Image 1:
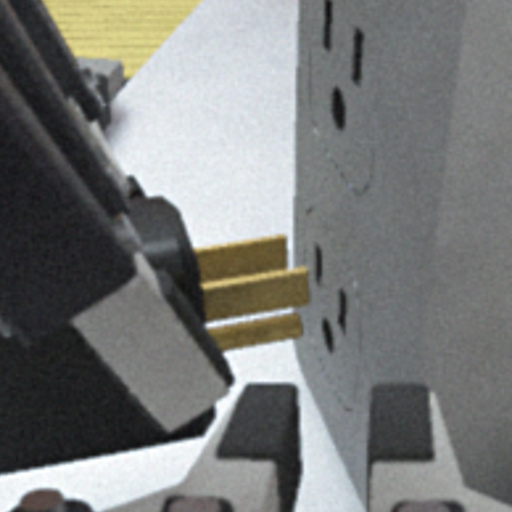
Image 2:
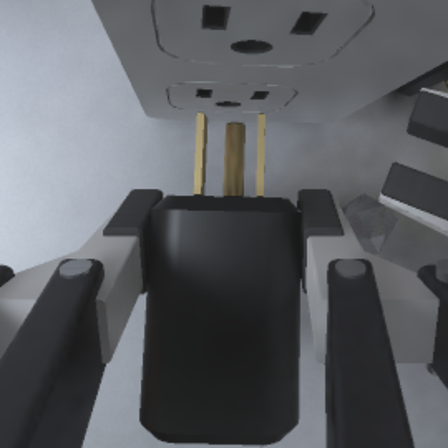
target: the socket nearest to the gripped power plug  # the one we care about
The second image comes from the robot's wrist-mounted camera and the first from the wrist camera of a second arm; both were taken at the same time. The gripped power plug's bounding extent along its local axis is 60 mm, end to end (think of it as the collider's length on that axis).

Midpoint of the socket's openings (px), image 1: (329, 310)
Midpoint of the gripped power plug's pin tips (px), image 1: (298, 294)
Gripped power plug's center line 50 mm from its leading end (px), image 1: (2, 347)
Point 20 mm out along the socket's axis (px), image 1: (217, 332)
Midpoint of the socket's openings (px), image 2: (230, 99)
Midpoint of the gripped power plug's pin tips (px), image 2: (233, 119)
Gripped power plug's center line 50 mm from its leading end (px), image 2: (226, 354)
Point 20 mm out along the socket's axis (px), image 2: (229, 183)
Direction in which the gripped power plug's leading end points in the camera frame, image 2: [0.02, -0.99, 0.16]
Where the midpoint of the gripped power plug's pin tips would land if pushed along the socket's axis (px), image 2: (234, 94)
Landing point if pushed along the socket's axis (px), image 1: (330, 288)
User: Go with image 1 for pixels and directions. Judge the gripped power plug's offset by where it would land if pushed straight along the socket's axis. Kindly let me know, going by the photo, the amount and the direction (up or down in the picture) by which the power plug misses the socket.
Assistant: Up, 3.6 mm
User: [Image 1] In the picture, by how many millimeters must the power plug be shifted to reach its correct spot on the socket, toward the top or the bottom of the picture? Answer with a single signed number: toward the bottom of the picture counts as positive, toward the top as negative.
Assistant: +3.6 mm
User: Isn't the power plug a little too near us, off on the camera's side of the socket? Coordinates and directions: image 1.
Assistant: Yes
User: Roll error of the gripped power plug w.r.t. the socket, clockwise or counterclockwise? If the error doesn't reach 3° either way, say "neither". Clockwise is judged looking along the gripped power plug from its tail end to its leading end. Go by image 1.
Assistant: Counterclockwise
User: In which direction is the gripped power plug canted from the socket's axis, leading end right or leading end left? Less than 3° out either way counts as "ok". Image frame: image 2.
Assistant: ok
